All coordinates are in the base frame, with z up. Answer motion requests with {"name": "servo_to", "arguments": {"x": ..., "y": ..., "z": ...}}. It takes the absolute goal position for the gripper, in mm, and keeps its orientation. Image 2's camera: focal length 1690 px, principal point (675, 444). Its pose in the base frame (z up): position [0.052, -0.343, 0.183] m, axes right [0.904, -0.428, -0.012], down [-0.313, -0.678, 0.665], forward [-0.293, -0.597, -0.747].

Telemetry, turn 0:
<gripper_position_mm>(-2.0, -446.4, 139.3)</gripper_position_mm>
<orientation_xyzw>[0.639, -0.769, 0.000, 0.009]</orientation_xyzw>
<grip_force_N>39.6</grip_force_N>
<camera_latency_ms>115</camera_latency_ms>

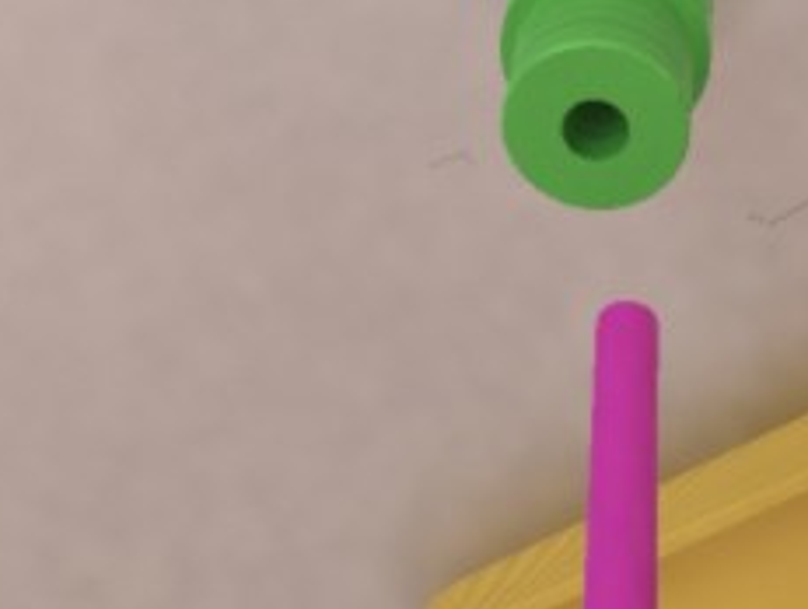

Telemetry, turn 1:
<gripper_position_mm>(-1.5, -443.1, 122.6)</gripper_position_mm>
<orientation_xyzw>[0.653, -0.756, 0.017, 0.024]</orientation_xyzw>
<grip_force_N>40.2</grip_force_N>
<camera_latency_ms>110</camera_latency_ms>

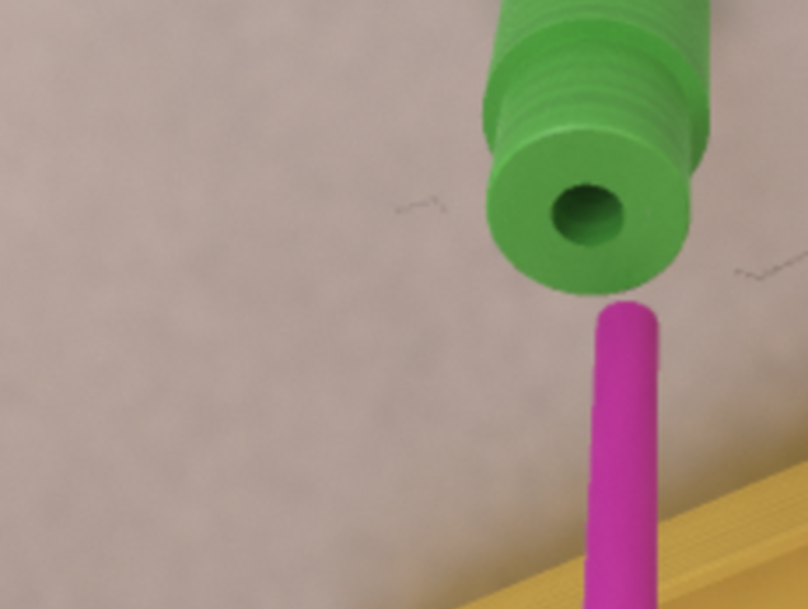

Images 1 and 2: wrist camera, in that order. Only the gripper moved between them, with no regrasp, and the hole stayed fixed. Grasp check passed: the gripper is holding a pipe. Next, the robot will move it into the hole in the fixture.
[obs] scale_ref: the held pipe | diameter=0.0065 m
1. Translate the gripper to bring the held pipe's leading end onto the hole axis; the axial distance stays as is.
{"name": "servo_to", "arguments": {"x": 0.2, "y": -430.8, "z": 122.6}}

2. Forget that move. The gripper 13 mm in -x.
{"name": "servo_to", "arguments": {"x": -14.5, "y": -443.1, "z": 122.6}}

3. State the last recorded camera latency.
110 ms
